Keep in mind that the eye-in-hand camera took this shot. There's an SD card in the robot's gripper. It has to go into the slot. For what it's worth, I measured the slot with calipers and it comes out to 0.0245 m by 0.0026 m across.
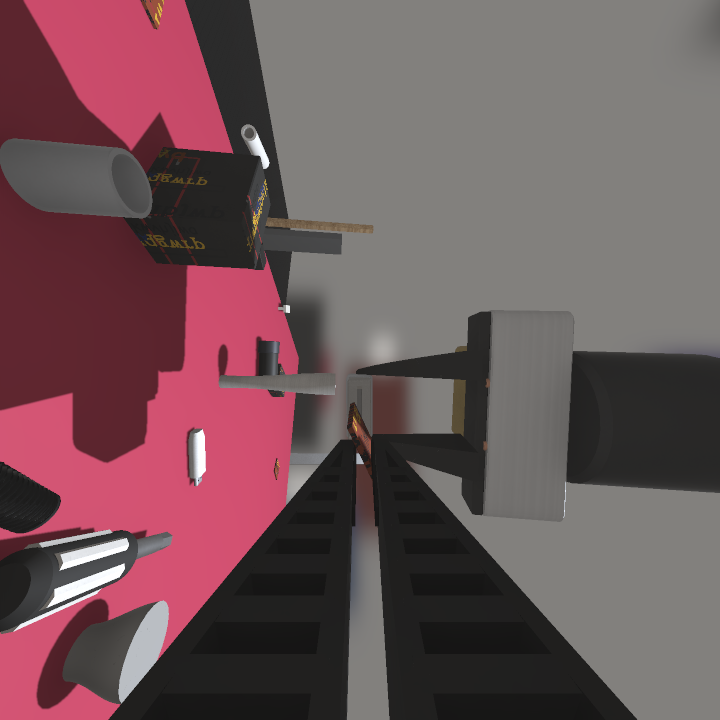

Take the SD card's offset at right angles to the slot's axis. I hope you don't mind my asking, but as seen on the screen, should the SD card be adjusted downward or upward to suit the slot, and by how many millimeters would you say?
Upward, 2.0 mm
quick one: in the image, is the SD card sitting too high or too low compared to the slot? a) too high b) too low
b
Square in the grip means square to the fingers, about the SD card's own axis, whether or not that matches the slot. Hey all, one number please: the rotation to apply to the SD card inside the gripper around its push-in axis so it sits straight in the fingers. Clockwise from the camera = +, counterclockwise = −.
25°
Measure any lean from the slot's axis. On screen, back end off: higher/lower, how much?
Lower, 4°
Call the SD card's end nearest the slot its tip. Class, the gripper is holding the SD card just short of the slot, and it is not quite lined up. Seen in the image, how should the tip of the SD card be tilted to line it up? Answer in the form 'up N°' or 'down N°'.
down 4°
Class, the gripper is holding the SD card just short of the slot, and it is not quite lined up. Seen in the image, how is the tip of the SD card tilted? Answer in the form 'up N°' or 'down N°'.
up 4°
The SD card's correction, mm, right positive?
-1.9 mm
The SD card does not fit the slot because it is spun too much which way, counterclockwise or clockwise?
counterclockwise
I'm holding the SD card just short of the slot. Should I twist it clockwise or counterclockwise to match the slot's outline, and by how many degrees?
Clockwise, 25 degrees.
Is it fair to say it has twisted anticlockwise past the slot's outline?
Yes
